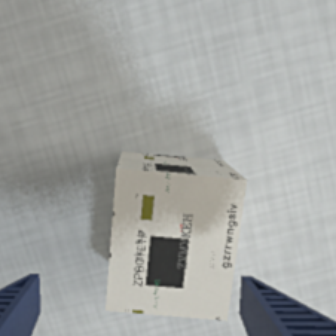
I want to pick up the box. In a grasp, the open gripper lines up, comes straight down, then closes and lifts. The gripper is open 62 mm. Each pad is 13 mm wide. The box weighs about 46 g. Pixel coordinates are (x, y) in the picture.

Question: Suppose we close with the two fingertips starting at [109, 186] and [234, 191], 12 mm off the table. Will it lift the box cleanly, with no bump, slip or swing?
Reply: Yes.
